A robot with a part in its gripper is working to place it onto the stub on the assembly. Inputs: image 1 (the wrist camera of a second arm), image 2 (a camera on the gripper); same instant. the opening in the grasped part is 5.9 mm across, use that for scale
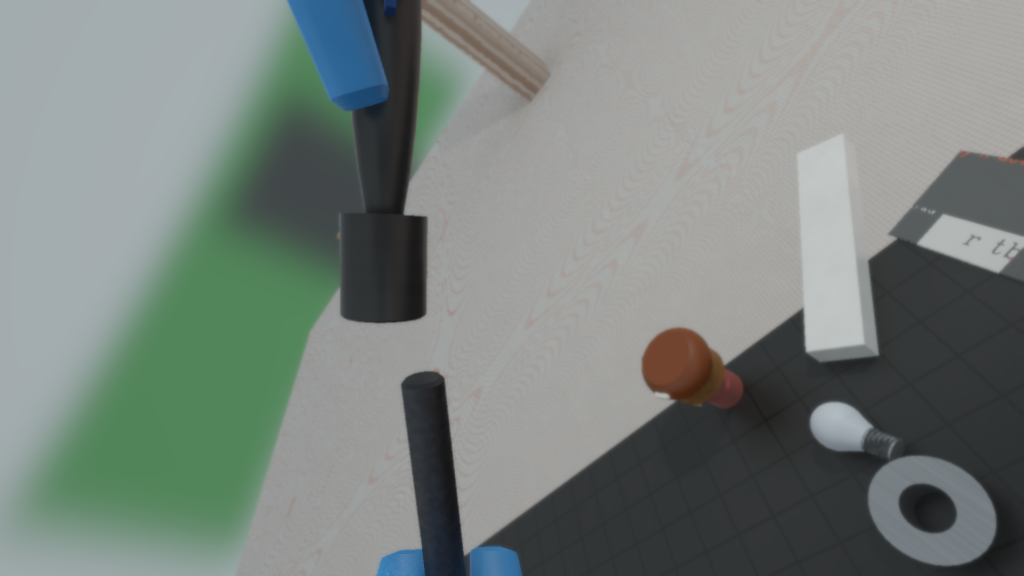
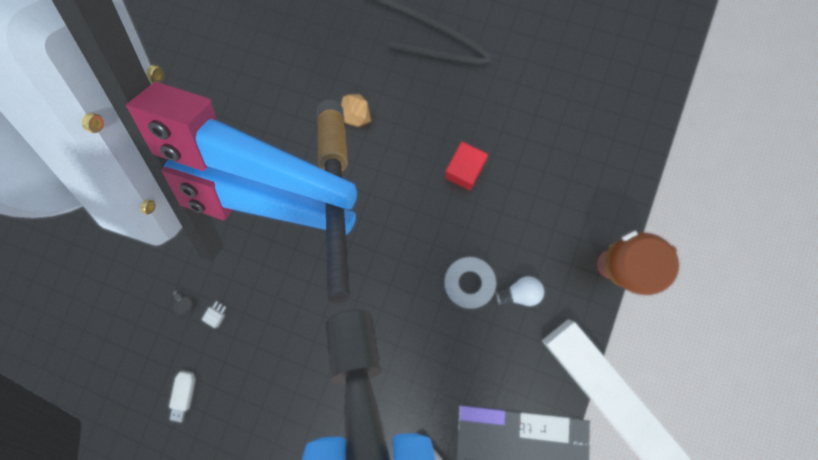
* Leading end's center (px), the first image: [384, 315]
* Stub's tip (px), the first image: [422, 377]
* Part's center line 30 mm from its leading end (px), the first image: [384, 61]
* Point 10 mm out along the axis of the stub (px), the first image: [413, 298]
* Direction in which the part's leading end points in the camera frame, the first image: [-0.03, 0.99, 0.12]
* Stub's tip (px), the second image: [338, 299]
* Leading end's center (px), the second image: [349, 319]
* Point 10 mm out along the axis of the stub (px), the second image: [340, 337]
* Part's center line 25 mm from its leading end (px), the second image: [365, 444]
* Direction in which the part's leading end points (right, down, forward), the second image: [-0.21, -0.81, 0.55]
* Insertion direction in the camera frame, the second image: [-0.16, -0.74, 0.65]
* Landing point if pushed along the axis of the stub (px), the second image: [347, 289]
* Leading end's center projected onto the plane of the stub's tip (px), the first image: [392, 375]
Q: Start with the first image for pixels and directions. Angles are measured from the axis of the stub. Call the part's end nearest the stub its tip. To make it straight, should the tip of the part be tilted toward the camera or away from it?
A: The tip should be tilted 3° away from the camera.
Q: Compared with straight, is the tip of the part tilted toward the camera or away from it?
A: The tip is tilted 3° toward the camera.
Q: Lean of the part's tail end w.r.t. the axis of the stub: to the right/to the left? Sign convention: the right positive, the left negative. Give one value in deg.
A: +7
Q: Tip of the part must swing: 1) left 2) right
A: 2
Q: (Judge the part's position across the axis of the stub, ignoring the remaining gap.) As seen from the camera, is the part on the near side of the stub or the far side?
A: far
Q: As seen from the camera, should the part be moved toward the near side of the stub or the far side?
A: near
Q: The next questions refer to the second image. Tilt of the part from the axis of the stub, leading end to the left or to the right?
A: Left
